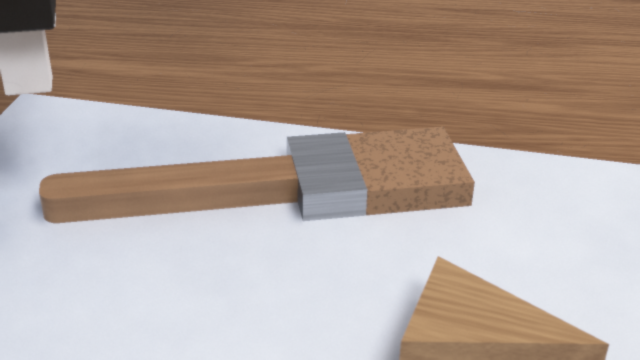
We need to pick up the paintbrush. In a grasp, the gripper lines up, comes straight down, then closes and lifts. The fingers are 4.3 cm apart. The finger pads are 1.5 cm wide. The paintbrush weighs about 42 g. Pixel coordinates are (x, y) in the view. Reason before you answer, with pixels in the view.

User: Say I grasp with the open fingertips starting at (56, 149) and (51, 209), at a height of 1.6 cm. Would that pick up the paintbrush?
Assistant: Way in: clear.
Between the pads: nothing. They close 0.4 cm short of it.
Answer: No.
